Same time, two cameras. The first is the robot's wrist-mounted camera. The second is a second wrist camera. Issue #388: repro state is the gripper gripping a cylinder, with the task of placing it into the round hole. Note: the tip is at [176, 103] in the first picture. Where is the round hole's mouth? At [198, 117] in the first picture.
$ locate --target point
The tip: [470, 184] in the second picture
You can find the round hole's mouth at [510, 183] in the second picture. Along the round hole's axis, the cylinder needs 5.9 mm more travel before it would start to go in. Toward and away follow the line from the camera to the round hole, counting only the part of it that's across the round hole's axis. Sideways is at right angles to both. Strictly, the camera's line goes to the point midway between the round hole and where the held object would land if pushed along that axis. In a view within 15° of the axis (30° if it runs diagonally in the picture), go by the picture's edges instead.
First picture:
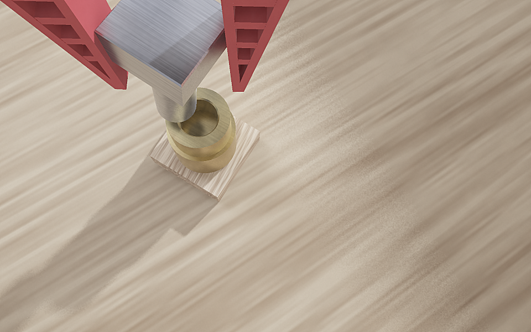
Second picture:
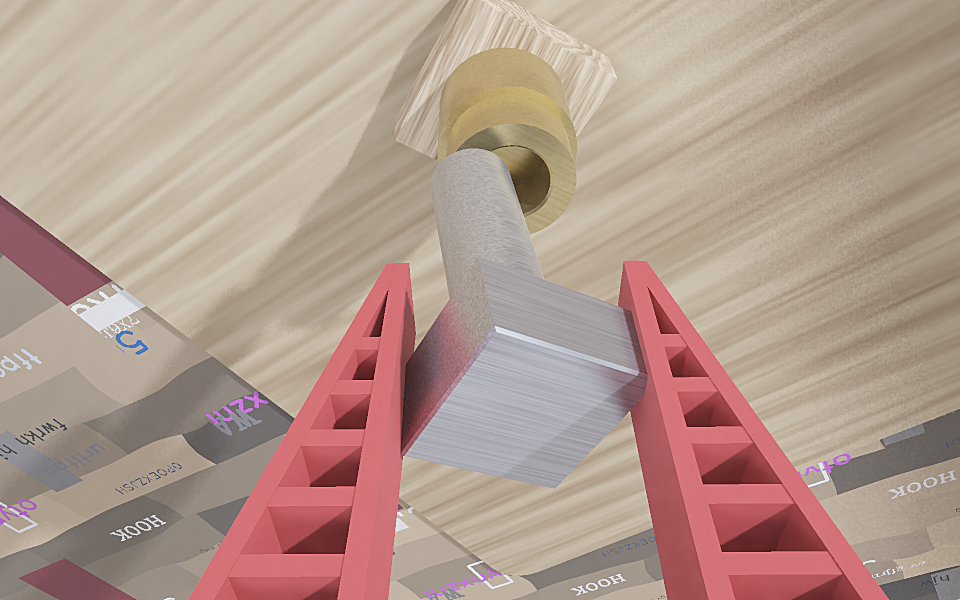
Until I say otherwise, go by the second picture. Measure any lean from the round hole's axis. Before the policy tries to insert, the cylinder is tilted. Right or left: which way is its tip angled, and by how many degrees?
Left, 7 degrees

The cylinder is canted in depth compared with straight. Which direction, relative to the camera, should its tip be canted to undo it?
Away from the camera

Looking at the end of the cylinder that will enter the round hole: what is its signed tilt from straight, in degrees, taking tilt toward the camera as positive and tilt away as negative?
3°

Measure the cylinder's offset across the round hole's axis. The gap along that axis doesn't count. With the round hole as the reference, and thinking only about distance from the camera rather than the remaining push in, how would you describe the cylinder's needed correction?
Further from the camera

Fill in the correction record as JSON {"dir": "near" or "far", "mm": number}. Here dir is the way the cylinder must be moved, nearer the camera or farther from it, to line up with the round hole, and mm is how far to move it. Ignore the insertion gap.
{"dir": "far", "mm": 4.2}

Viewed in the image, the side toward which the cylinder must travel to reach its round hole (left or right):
Right

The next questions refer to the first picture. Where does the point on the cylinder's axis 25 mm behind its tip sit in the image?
[173, 79]

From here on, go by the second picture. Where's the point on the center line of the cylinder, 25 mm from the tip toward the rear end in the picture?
[488, 255]

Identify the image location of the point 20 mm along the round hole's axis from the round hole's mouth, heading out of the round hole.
[516, 234]

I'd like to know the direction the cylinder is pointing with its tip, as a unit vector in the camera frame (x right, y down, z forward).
[-0.15, -0.66, 0.74]

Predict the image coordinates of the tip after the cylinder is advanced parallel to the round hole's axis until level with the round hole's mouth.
[470, 170]

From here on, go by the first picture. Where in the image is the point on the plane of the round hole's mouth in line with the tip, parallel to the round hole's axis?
[178, 109]

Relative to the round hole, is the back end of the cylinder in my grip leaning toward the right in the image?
Yes

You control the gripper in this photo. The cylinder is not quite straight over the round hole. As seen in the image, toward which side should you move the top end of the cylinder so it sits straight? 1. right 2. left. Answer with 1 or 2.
2
